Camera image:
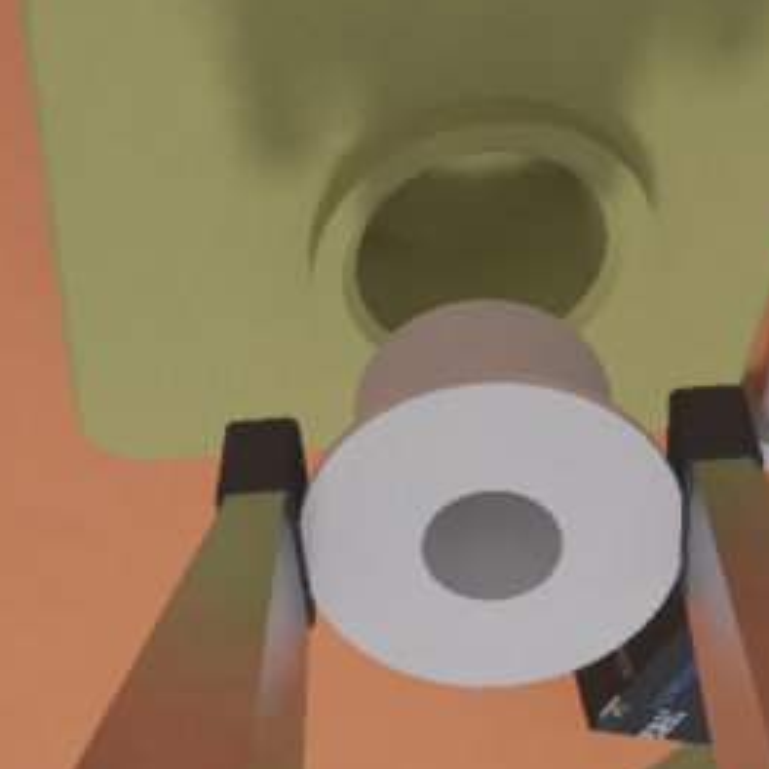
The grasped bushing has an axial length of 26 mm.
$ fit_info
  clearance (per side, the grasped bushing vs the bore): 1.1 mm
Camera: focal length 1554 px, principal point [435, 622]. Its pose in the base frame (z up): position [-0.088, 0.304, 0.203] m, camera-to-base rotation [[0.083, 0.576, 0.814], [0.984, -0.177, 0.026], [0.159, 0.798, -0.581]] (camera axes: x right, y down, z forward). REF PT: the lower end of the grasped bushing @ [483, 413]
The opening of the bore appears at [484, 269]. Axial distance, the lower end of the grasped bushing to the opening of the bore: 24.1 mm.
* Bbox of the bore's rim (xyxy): [357, 162, 610, 363]
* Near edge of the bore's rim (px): [460, 168]
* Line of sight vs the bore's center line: 42°
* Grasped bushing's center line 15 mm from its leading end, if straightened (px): [505, 505]
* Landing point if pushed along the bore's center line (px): [450, 282]

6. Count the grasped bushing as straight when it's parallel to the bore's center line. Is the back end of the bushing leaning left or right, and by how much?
Left, 5°

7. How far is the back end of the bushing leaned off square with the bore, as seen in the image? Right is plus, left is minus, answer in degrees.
-5°

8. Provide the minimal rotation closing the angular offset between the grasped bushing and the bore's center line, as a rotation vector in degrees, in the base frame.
[-7, 13, 0]

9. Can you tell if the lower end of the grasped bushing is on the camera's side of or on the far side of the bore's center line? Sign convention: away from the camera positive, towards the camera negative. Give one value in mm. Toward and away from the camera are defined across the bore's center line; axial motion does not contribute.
0.6

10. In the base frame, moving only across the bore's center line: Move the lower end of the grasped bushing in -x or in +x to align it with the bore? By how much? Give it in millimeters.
1.2 mm -x

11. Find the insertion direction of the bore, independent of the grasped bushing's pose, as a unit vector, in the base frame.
[0.00, 0.00, -1.00]

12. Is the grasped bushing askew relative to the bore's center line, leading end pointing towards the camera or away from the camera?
Away

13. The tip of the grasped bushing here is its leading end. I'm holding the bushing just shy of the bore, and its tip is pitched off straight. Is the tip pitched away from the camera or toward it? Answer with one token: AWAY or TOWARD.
AWAY
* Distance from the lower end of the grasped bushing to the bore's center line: 4.8 mm
